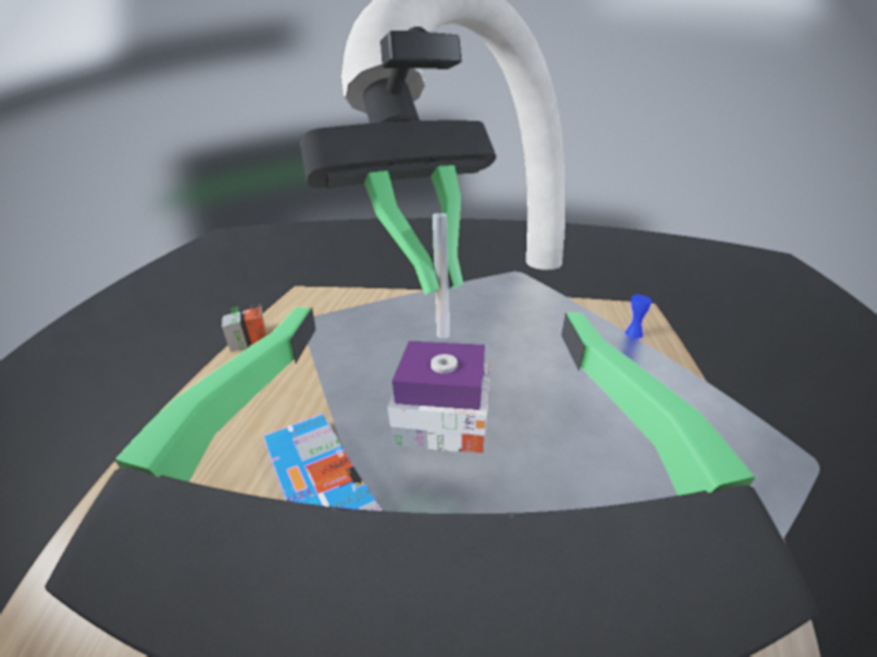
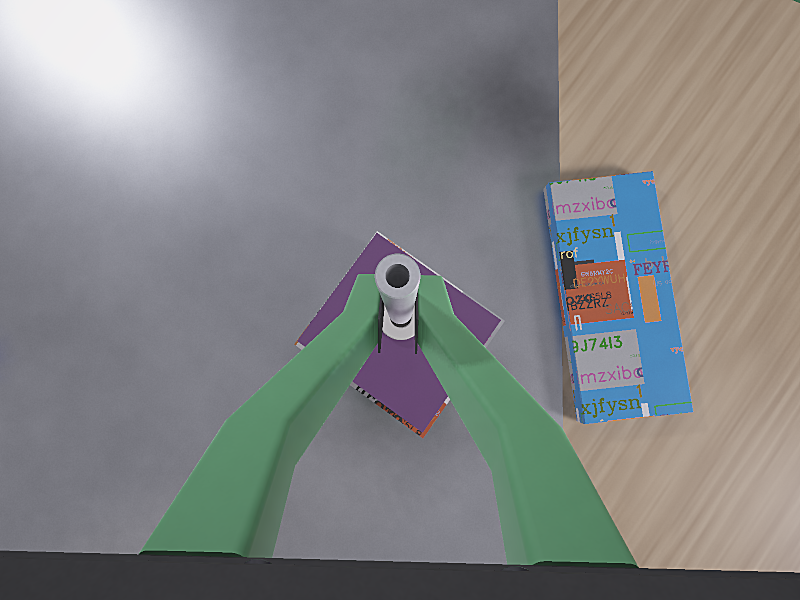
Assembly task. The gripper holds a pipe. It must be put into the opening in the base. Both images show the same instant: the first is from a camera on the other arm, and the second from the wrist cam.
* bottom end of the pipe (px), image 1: (443, 335)
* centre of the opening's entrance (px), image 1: (444, 361)
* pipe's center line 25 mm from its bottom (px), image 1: (442, 307)
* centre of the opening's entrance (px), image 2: (400, 316)
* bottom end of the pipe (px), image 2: (400, 311)
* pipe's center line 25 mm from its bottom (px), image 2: (399, 306)
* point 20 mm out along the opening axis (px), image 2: (400, 313)
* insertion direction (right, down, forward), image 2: [0.01, 0.10, 0.99]
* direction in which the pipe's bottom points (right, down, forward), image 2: [0.01, 0.10, 0.99]
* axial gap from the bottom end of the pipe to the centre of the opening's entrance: 25.7 mm
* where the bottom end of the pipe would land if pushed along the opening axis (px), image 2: (400, 316)
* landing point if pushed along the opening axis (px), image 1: (444, 361)

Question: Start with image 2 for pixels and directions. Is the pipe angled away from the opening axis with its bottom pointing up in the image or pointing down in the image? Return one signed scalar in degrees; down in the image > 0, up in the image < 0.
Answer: 0

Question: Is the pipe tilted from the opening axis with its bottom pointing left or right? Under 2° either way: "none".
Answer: none

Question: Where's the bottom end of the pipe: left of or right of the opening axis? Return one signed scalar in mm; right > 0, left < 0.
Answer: 0.0
